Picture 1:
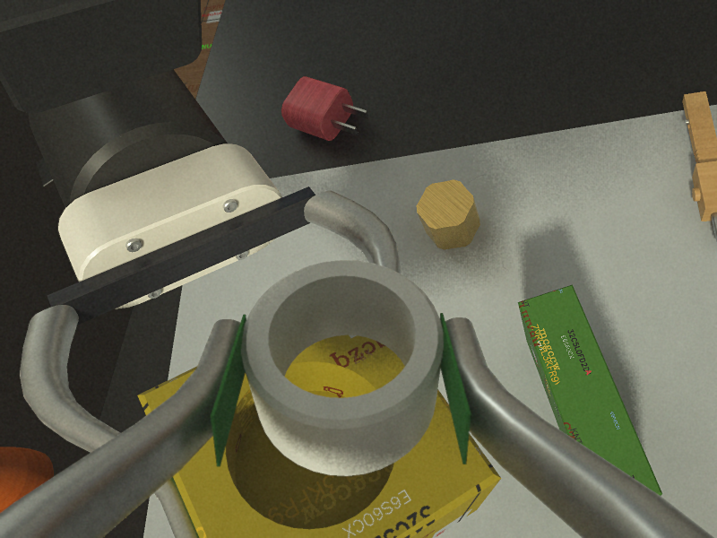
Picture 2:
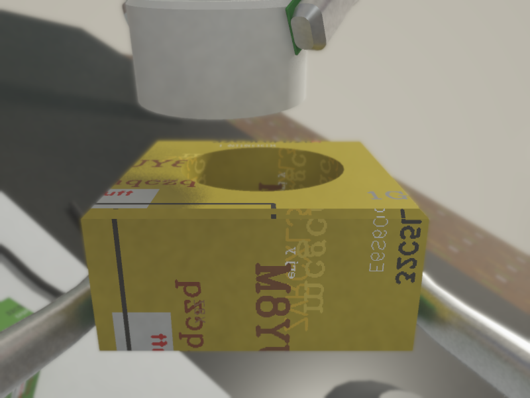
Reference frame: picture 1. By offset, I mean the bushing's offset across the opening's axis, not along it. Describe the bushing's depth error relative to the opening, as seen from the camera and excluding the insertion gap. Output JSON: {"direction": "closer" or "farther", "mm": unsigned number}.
{"direction": "farther", "mm": 5}

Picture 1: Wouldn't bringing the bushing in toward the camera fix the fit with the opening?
Yes

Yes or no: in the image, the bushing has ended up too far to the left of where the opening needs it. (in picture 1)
No

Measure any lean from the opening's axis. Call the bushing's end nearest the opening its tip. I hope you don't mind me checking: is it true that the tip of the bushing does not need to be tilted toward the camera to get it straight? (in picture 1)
Yes

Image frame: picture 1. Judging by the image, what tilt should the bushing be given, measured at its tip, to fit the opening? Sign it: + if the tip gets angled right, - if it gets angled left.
-3.5°
